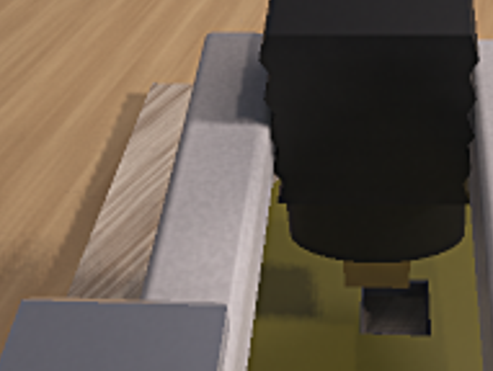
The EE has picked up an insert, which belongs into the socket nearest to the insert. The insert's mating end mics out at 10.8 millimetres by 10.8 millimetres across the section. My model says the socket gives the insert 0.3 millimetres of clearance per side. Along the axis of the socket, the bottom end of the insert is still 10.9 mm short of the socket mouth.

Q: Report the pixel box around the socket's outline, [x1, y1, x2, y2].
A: [362, 279, 428, 334]
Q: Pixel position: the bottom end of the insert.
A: (377, 260)
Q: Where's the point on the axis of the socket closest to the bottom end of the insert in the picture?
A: (397, 260)
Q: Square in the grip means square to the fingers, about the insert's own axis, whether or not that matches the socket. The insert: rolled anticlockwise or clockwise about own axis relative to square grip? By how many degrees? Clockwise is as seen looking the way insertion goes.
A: 0.0°
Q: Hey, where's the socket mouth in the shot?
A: (395, 305)
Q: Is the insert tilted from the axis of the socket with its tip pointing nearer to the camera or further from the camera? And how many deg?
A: 10.3° further
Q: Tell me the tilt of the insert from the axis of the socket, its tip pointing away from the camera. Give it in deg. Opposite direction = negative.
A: 10.3
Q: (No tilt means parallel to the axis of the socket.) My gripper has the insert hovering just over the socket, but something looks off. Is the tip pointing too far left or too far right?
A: Too far right.
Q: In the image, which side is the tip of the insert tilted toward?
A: Right
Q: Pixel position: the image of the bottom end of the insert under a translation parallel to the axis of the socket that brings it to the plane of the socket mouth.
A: (375, 306)
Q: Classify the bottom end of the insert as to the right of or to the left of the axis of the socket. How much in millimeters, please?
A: 3 mm left
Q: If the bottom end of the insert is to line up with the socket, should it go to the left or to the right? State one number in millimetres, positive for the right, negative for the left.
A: 3
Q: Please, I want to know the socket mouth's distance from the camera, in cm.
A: 17.5 cm
